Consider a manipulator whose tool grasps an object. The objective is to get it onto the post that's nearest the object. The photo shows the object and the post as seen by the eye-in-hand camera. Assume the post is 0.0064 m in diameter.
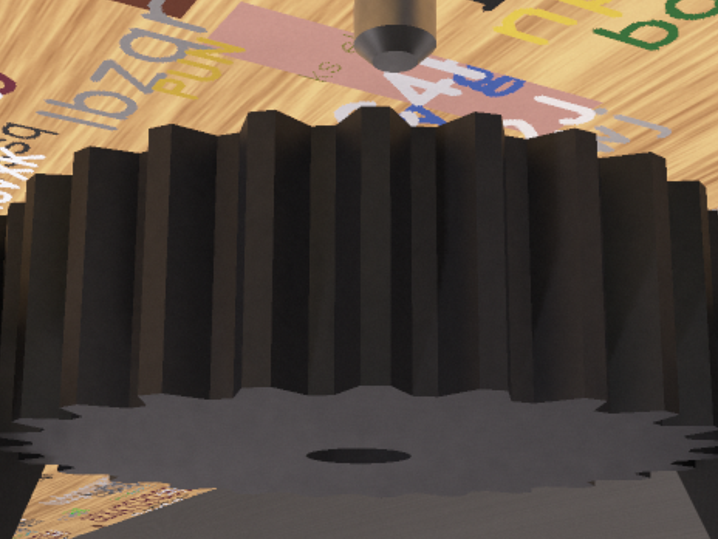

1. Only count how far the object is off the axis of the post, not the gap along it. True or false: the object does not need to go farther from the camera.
True
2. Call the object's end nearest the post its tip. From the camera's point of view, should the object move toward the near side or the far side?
Toward the near side.
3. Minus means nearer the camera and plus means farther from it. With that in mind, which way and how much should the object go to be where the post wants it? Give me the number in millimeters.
-2 mm
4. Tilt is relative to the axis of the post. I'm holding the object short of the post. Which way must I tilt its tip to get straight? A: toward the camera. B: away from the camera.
B
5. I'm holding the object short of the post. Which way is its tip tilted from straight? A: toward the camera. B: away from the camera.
A
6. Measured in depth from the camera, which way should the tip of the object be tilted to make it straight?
Away from the camera
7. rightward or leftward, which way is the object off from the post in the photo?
leftward
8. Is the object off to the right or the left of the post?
It's off to the left.
